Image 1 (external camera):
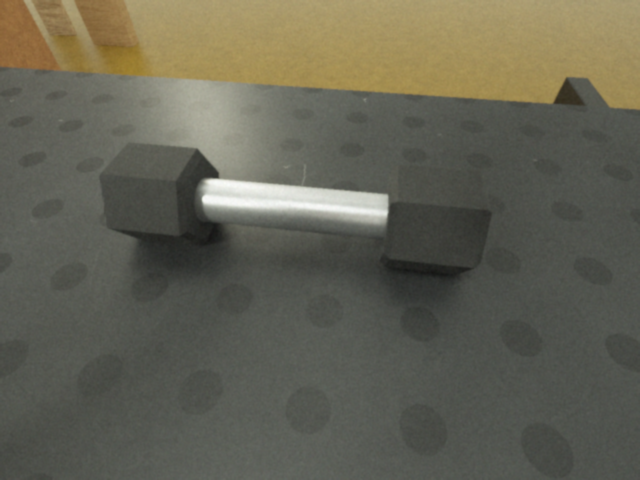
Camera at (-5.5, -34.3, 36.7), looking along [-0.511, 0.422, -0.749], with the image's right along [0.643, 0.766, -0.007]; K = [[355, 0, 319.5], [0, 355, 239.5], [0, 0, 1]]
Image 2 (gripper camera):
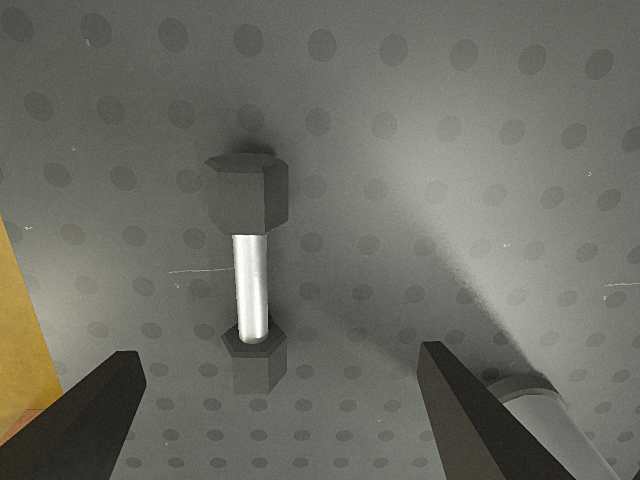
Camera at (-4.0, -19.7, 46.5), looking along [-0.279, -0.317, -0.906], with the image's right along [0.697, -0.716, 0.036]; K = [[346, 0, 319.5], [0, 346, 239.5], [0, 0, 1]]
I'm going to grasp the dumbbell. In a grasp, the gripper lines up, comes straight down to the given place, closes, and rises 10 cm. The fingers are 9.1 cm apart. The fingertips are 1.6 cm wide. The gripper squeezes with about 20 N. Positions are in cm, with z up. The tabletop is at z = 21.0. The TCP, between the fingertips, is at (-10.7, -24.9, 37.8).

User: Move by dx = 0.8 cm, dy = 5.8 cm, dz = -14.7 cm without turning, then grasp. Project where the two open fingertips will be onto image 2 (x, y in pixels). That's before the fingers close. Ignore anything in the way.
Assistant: (168, 145) and (307, 143)

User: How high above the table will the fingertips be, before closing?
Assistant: 2.1 cm

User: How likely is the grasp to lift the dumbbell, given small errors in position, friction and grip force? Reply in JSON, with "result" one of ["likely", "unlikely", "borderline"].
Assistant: {"result": "unlikely"}

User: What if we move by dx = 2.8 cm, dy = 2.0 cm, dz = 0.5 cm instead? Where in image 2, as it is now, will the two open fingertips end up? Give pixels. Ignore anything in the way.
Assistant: (126, 288) and (456, 279)

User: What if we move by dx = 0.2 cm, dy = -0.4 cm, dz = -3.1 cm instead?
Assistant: (185, 311) and (406, 305)

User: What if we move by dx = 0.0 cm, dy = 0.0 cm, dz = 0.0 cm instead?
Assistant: (143, 367) and (419, 358)

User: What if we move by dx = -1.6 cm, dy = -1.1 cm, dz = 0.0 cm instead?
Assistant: (146, 408) and (404, 398)

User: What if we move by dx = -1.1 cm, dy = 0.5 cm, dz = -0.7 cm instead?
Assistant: (119, 361) and (378, 353)

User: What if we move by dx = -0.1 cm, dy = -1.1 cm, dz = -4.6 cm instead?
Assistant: (206, 304) and (404, 299)

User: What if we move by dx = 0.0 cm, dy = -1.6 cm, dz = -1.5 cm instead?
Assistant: (196, 357) and (432, 350)
